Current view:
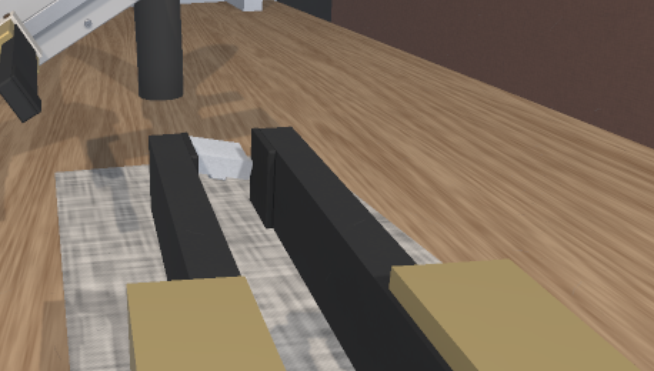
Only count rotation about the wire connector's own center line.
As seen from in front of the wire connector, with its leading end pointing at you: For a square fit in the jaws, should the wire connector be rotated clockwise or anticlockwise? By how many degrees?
12° clockwise
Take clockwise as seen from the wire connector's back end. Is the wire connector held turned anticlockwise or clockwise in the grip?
clockwise
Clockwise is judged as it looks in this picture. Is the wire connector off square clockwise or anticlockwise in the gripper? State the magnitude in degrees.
12° clockwise
